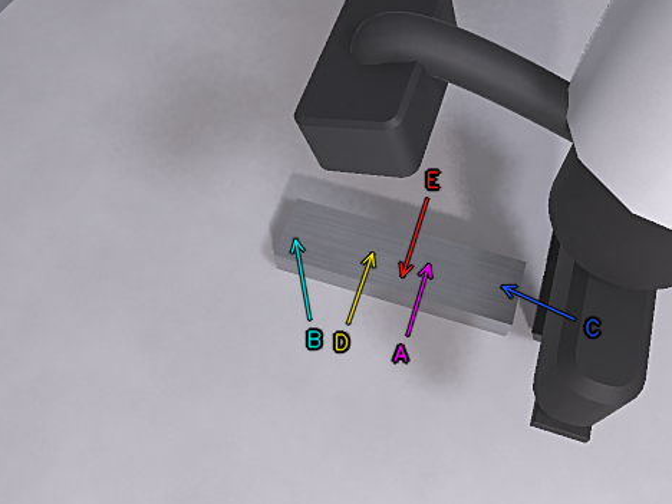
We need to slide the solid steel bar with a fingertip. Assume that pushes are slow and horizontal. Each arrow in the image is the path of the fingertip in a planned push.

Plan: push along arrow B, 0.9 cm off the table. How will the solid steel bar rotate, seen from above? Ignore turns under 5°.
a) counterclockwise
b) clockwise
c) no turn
b

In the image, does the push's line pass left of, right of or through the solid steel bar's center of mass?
Left of it

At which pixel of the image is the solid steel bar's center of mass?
(398, 265)

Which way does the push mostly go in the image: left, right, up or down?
up

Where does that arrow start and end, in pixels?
From (309, 319) to (295, 240)
